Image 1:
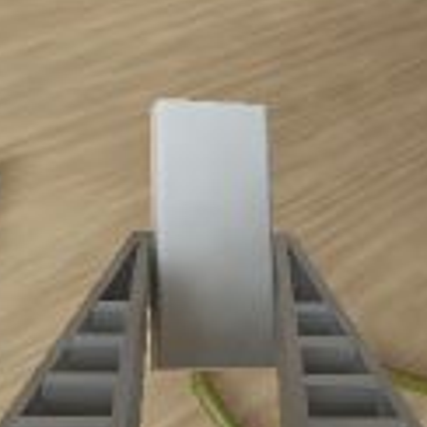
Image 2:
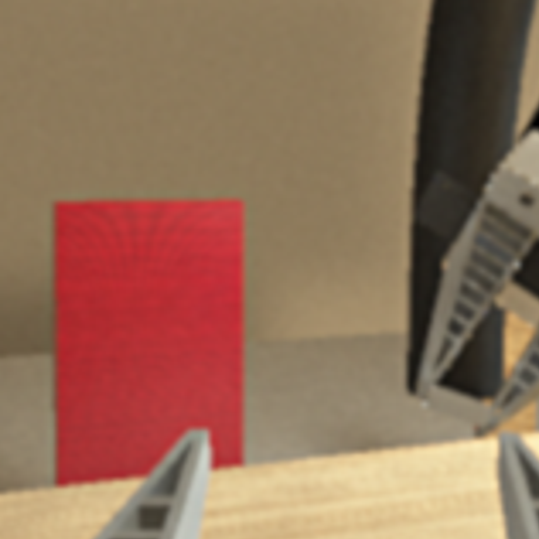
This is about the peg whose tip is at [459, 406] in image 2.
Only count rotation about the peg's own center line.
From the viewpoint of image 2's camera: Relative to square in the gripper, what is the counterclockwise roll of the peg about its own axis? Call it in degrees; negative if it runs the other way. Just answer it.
15
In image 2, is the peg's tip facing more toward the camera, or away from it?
Toward
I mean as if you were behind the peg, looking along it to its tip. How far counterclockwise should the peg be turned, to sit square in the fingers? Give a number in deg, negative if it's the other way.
15
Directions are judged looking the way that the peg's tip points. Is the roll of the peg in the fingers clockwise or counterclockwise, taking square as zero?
Clockwise
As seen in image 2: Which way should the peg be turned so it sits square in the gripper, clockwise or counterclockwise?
Clockwise
